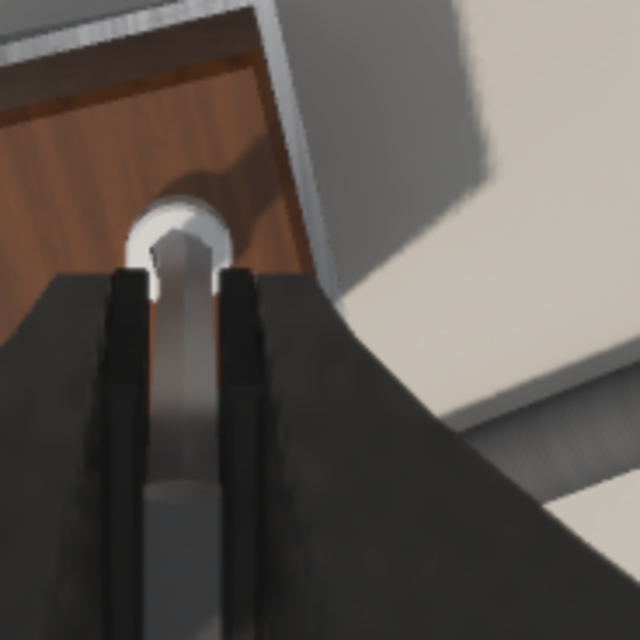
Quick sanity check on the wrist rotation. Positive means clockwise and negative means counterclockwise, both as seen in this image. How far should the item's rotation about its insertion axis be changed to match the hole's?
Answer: -14°
